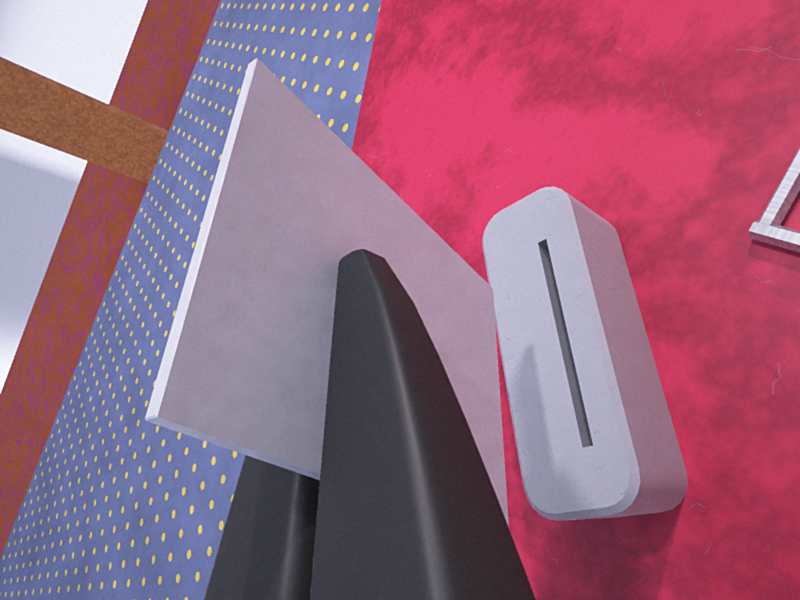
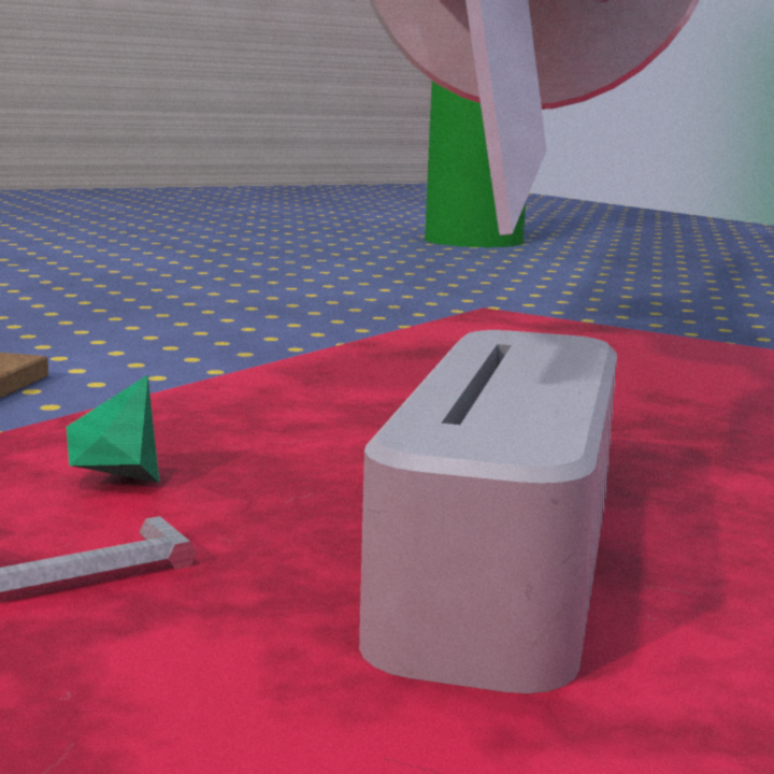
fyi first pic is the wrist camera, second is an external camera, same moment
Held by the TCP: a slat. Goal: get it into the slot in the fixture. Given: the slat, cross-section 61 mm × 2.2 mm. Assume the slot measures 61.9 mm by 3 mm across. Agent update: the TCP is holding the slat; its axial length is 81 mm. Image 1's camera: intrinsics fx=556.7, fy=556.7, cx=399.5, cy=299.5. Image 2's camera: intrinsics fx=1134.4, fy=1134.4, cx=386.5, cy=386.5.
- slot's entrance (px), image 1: [563, 335]
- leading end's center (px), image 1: [496, 400]
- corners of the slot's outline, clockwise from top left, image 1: [537, 242], [546, 238], [593, 445], [582, 447]
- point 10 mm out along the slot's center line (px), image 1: [544, 328]
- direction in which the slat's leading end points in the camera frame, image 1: [0.59, 0.45, 0.67]
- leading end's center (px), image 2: [526, 188]
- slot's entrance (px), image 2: [481, 378]
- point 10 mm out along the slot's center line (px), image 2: [484, 323]
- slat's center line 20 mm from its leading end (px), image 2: [512, 81]
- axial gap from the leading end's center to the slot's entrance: 32.5 mm
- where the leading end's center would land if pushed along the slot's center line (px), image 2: [516, 355]
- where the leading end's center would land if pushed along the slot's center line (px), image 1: [567, 413]
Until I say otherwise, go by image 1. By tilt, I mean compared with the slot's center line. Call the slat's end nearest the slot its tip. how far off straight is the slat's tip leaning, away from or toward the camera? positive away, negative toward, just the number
+3°
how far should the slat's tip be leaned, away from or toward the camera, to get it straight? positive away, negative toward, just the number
-3°
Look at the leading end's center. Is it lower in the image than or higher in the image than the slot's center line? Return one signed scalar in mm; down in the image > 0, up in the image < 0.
20.5
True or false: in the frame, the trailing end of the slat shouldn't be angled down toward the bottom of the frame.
False
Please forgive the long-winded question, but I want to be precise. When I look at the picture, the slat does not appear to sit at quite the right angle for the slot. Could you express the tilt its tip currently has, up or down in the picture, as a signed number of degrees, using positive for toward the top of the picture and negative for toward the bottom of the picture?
-14°
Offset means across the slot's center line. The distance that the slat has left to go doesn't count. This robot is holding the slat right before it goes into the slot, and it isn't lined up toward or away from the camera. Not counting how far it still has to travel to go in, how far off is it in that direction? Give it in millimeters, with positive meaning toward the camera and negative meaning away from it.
+7.6 mm
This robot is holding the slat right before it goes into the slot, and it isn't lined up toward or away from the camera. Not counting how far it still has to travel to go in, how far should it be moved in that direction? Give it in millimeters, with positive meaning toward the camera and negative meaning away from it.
-7.6 mm
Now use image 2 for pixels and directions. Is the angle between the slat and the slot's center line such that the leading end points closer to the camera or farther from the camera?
farther
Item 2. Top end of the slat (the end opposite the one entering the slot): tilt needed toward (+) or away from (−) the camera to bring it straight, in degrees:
-10°
